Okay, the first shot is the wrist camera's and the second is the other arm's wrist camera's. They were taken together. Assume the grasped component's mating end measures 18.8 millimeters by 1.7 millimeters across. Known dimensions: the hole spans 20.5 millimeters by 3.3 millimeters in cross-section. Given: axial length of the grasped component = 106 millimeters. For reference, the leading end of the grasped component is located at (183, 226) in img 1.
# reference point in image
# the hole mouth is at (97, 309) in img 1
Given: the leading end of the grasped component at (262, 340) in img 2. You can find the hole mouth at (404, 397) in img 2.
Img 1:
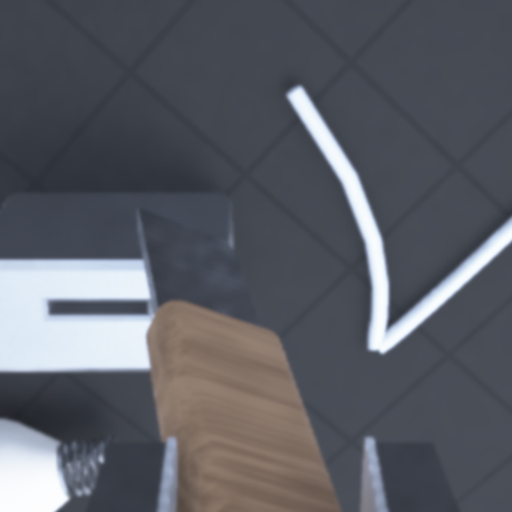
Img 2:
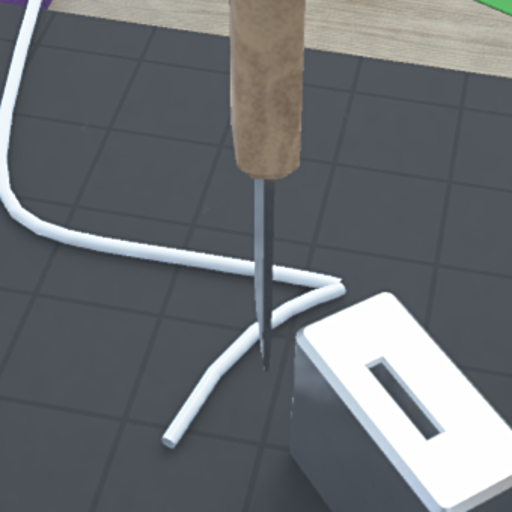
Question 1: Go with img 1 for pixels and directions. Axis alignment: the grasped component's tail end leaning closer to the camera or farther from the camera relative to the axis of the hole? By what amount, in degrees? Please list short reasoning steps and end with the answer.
Tip at (183, 226)
50 mm back along its center line: (222, 374)
If it were straight, that would be at (163, 347)
The difference has a component of 15.3 px farther from the camera
At about 6.14 px/mm, that's 15.3 / 6.14 = 2.5 mm
Its tail end leans asin(2.5 / 50) = 3° that way, so its tip points closer to the camera
Answer: 3° farther

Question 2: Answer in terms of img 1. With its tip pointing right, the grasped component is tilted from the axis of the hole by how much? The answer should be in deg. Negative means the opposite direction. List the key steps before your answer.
Tip at (183, 226)
50 mm back along its center line: (222, 374)
If it were straight, that would be at (163, 347)
The difference has a component of 64.1 px right
At about 6.88 px/mm, that's 64.1 / 6.88 = 9.3 mm
Its tail end leans asin(9.3 / 50) = 11° that way, so its tip points left
Answer: -11

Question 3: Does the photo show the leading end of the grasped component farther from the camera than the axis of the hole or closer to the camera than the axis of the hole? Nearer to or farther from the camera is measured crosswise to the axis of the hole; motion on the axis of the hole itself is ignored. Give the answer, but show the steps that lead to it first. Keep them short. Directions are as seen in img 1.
Img 1: tip at (183, 226), hole at (97, 309)
Img 2: tip at (262, 340), hole at (404, 397)
Let g be the gap along the axis, d the offset away from img 1's camera, and s the offset to the right in img 1
s ≈ 12.2 mm
In img 1 it looks -19.2 mm out along the axis: 0.43 g + 0.9 d - 0.06 s = -19.2
In img 2 it looks 5.4 mm out along the axis: 0.61 g + 0.38 d + 0.69 s = 5.4
Solving: g = 11.2 mm, d = -25.8 mm
Answer: closer

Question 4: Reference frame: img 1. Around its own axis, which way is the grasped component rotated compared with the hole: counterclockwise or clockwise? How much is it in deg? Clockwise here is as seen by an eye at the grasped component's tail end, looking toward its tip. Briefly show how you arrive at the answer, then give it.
Across its tip, its midline runs from (137, 209) to (227, 243)
Matched to the hole, that would run from (133, 230) to (232, 223)
So it's rolled about 26° clockwise
Answer: 26° clockwise

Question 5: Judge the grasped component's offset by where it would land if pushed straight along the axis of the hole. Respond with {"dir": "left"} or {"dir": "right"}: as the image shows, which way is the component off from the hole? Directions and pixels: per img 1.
{"dir": "right"}
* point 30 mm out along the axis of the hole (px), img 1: (76, 379)
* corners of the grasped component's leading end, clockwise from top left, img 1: (138, 207), (228, 241), (226, 245), (136, 211)
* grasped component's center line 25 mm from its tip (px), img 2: (263, 227)
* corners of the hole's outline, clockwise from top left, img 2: (368, 365), (382, 359), (441, 430), (427, 437)
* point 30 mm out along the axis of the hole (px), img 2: (425, 293)
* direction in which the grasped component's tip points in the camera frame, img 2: [-0.02, 0.70, 0.72]
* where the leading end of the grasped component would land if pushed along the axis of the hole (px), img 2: (261, 376)
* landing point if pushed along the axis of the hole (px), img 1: (186, 206)

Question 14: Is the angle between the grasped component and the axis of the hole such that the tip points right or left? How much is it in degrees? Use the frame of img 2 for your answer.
1° right

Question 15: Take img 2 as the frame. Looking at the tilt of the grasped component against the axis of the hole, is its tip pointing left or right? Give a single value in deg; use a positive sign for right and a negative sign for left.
1

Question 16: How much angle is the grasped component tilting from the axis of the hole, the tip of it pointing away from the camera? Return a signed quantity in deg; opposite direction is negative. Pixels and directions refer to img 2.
-11

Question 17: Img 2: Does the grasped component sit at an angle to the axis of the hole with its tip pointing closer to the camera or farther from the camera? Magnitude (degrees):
11° closer
